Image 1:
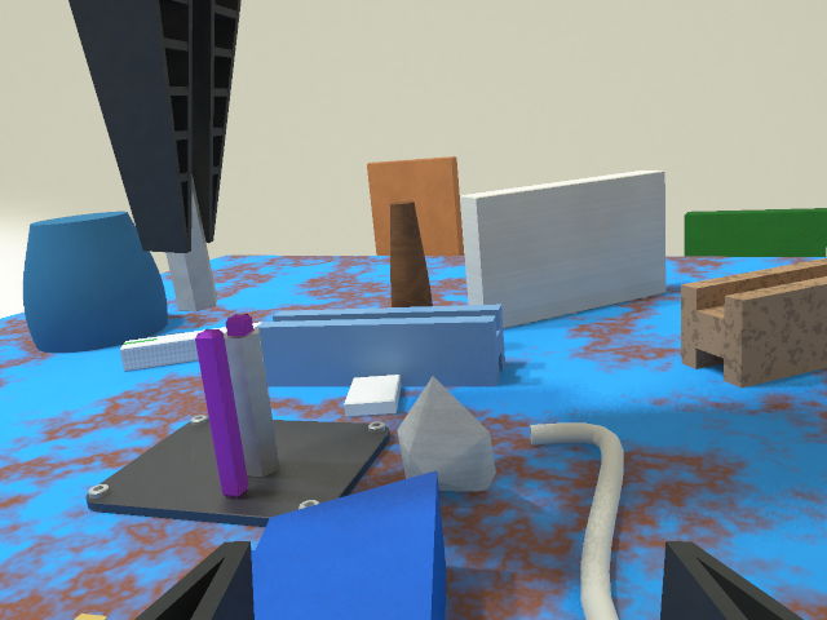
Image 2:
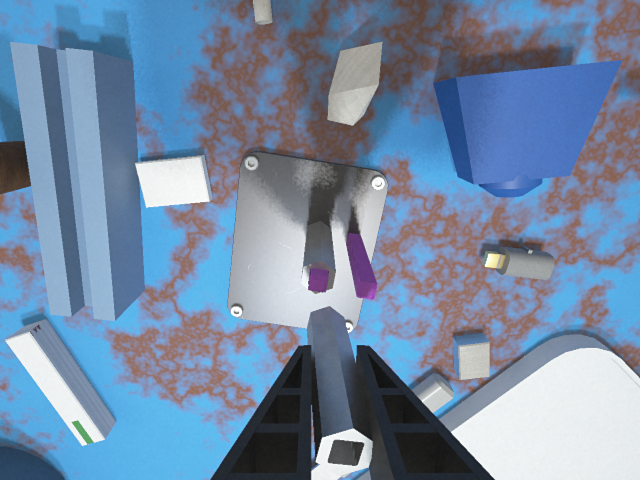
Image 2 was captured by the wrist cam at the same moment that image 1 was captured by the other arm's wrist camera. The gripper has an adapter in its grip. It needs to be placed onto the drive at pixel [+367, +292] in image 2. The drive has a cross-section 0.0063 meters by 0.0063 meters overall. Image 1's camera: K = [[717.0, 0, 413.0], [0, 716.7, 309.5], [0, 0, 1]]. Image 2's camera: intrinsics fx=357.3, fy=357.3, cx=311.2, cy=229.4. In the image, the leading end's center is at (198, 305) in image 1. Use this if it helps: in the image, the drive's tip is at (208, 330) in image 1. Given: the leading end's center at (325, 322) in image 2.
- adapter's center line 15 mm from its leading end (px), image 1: (189, 260)
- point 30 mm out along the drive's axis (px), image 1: (191, 232)
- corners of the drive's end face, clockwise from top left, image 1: (196, 333), (205, 328), (220, 328), (211, 333)
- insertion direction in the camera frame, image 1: [0.09, 0.96, 0.25]
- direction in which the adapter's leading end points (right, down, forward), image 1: [0.11, 0.94, 0.31]
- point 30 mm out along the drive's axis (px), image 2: (382, 347)
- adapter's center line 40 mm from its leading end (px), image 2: (340, 419)
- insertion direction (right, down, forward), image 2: [0.02, -0.31, 0.95]
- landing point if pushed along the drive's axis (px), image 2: (325, 315)
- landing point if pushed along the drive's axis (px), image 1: (201, 319)
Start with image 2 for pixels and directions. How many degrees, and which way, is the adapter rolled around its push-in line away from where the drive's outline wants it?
3° clockwise.
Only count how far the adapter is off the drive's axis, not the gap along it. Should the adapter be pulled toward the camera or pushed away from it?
pulled
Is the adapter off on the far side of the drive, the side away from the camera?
Yes
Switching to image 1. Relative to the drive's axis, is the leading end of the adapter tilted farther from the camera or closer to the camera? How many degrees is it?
farther, 4 degrees
